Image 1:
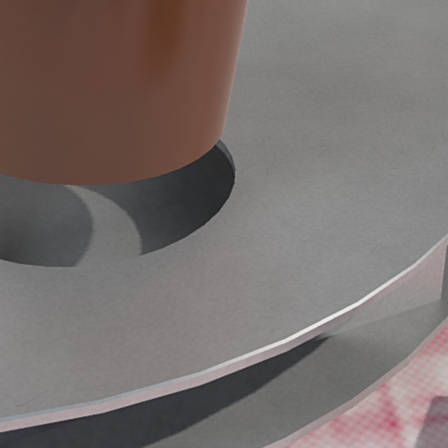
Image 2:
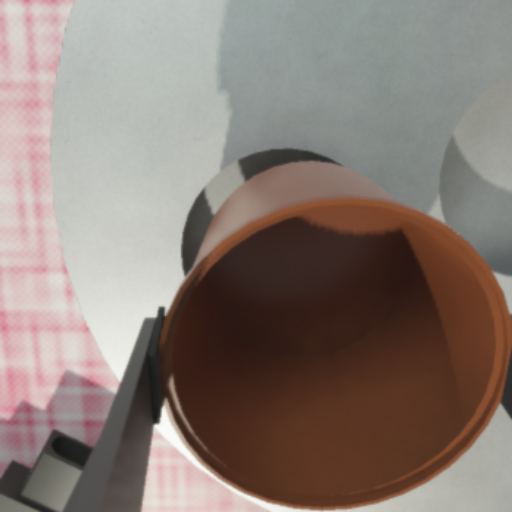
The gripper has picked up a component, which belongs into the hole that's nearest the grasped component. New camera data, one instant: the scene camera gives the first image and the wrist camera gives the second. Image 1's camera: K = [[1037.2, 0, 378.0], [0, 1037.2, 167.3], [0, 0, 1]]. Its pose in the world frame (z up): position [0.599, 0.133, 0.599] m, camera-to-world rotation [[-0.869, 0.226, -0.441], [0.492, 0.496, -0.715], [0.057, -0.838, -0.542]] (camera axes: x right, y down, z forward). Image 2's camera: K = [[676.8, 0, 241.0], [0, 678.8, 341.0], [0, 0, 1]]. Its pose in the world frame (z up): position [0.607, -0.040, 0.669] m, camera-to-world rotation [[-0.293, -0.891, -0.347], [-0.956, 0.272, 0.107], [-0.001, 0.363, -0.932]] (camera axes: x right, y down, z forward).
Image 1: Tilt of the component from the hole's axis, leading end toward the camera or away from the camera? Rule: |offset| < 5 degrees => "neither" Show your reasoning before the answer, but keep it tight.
If it were straight, the component would be seen about 61° from end-on
It's seen about 61° from end-on
Its tail end leans 61 - 61 = 0°
Final answer: neither
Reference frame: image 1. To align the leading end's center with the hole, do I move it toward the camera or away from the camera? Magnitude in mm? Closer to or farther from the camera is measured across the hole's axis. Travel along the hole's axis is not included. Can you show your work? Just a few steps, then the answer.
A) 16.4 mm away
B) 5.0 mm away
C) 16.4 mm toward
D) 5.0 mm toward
Image 1: leading end at x=83, y=109, hole at x=87, y=175
Image 2: leading end at x=305, y=266, hole at x=283, y=254
Let g be the gap along the axis, d the offset away from image 1's camera, and s the offset to the right in image 1
s ≈ 0.5 mm
In image 1 it looks 12.8 mm out along the axis: 0.84 g + 0.54 d = 12.8
In image 2 it looks 4.8 mm across the axis (right is positive): 0.98 d - 0.17 s = 4.8
Solving: g = 12.0 mm, d = 5.0 mm
Final answer: D
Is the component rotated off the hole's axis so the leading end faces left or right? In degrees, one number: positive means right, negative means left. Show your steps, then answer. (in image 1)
Leading end at x=83, y=109
20 mm back along its center line: x=84, y=12
If it were straight, that would be at x=72, y=12
The difference has a component of 11.6 px right
At about 5.72 px/mm, that's 11.6 / 5.72 = 2.0 mm
Its tail end leans asin(2.0 / 20) = 6° that way, so its leading end points left
Final answer: -6
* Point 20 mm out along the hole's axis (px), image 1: x=77, y=84
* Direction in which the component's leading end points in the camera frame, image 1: [-0.15, 0.85, 0.50]
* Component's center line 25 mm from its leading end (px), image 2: x=316, y=306
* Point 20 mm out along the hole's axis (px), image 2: x=287, y=274
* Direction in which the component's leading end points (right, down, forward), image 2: [-0.02, -0.45, 0.89]
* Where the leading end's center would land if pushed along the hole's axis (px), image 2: x=301, y=255
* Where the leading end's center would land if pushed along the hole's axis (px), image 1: x=89, y=161
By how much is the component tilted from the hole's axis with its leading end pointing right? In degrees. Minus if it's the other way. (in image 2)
-1
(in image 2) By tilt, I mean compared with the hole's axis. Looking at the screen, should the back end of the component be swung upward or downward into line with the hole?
upward
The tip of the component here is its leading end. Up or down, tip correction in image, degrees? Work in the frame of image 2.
Down 6°
